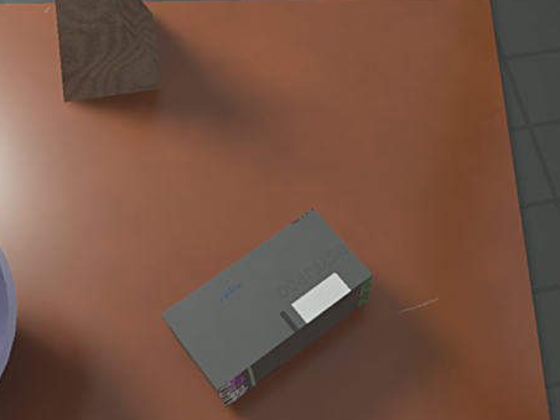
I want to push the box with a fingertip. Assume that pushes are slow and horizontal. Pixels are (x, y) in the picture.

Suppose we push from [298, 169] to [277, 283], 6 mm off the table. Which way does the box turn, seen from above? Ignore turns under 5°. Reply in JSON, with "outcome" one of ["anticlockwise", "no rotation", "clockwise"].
{"outcome": "clockwise"}
